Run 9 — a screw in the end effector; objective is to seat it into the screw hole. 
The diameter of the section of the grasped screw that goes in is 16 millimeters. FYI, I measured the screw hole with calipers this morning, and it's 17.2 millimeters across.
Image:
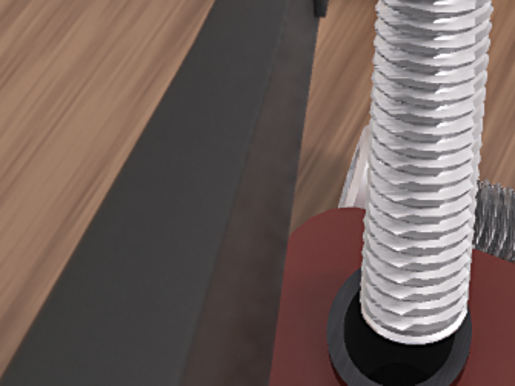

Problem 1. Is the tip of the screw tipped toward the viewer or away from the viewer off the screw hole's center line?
toward
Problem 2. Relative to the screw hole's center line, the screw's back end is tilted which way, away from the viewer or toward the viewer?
away
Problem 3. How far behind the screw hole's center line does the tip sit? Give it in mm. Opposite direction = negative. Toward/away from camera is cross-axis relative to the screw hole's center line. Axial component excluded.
0.1
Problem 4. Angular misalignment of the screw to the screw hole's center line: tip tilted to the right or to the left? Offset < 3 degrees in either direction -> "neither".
neither
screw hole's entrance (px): (399, 328)
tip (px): (413, 308)
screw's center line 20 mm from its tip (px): (421, 192)
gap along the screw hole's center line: 9.6 mm
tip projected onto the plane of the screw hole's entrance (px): (412, 327)
